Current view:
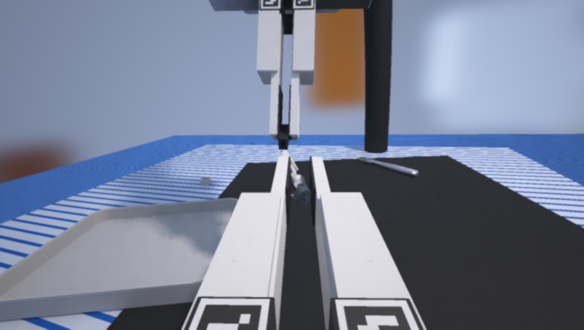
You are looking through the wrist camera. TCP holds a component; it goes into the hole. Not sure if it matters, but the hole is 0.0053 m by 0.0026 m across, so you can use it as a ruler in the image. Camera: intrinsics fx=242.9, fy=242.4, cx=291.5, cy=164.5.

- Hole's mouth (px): [282, 144]
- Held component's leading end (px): [282, 152]
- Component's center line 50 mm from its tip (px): [305, 195]
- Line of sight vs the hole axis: 27.4 deg
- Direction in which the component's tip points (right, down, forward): [-0.28, -0.50, 0.82]
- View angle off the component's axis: 31.6 deg
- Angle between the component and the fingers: 19.7 deg
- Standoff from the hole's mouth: 12.3 mm
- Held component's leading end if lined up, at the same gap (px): [281, 151]
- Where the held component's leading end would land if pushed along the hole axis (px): [284, 144]
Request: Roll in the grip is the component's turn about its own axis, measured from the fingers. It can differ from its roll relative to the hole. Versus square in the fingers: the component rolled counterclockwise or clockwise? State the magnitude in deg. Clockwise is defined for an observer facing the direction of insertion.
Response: Hard to tell from this view: somewhere between 11.0 deg clockwise and 32.0 deg counterclockwise. A closer look or another angle would help.
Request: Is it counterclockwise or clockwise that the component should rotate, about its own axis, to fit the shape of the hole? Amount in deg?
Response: Unclear from this view: probably between 56.0 deg clockwise and 13.0 deg clockwise. A closer look or another angle would help.
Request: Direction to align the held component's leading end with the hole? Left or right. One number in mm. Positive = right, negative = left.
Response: -1.0
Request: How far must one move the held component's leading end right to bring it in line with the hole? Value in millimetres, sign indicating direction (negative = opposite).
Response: -1.0
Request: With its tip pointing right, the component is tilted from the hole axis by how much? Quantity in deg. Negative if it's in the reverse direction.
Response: -19.7
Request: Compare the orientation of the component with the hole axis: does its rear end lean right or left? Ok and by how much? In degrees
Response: Right, 19.7 deg
